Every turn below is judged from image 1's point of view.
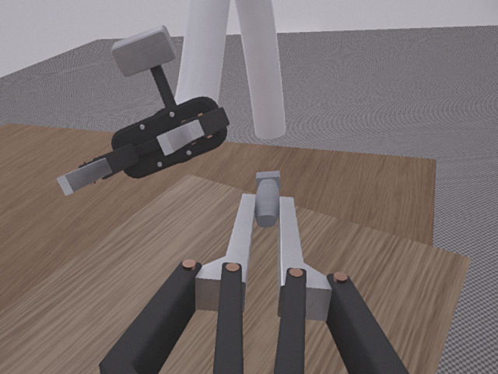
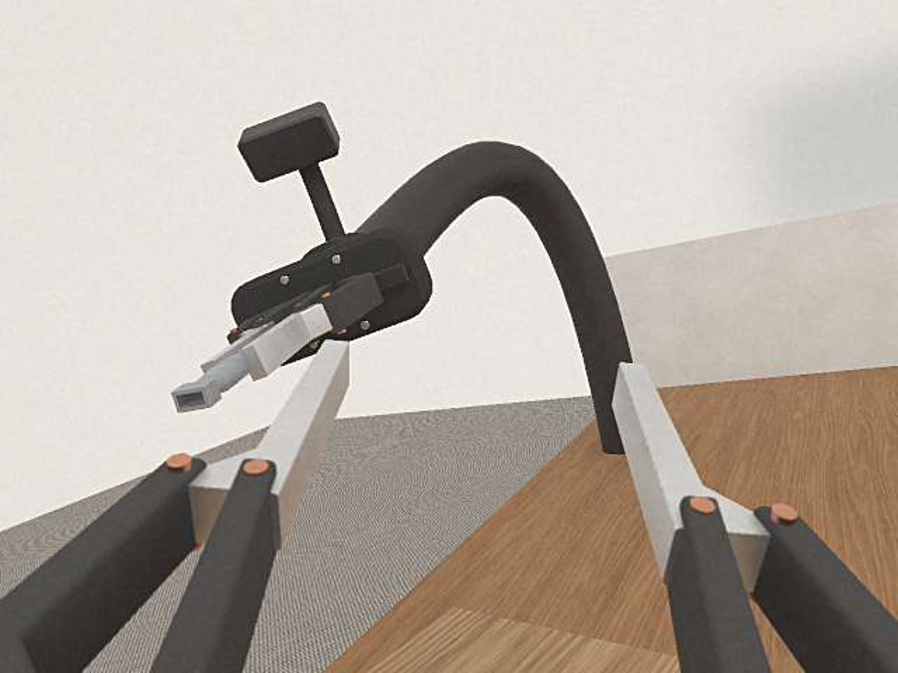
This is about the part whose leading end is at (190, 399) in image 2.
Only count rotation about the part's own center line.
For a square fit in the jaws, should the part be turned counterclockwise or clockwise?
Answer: clockwise
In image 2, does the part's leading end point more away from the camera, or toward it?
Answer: toward
